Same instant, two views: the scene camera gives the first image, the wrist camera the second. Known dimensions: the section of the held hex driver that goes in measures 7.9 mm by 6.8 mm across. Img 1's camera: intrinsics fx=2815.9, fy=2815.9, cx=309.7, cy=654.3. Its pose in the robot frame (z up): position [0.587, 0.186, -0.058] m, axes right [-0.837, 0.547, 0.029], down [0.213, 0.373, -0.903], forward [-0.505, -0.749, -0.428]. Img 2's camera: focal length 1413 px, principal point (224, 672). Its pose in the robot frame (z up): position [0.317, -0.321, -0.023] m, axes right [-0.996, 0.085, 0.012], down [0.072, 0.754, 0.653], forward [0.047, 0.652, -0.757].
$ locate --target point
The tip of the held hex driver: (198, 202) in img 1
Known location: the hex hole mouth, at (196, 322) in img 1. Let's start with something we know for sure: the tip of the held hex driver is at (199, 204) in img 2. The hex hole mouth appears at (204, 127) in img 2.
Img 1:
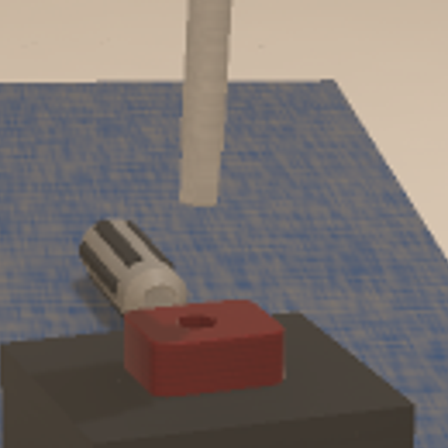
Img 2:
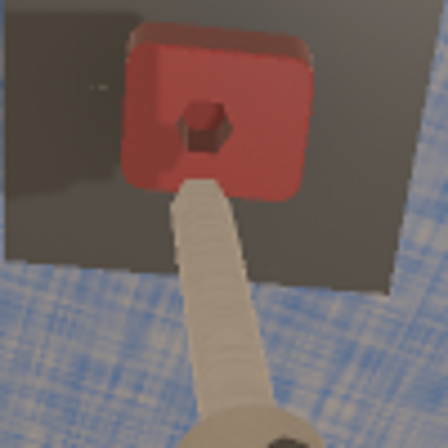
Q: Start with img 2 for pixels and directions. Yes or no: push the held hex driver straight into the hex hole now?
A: No. Swing the held hex driver's back end 4 degrees left and 2 degrees away from the camera, pivoting on its tip. Twist it 6 degrees clockwise, as seen from its back end. Move the held hex driver 0.0006 m right and 0.0016 m towards the camera. Then push it straight in.
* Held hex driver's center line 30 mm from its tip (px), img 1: (207, 39)
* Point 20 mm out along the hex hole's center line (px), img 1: (197, 219)
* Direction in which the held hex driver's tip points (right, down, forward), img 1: [-0.07, 0.93, 0.37]
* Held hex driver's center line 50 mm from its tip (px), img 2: (231, 377)
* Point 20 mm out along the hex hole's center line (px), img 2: (204, 181)
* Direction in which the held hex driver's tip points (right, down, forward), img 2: [-0.08, -0.62, 0.78]
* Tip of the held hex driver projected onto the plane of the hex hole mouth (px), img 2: (200, 138)
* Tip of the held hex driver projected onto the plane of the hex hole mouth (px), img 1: (197, 325)

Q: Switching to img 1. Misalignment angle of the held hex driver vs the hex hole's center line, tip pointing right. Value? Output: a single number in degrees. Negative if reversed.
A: -3

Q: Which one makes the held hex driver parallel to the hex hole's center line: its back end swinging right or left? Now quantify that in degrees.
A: Left, 3 degrees
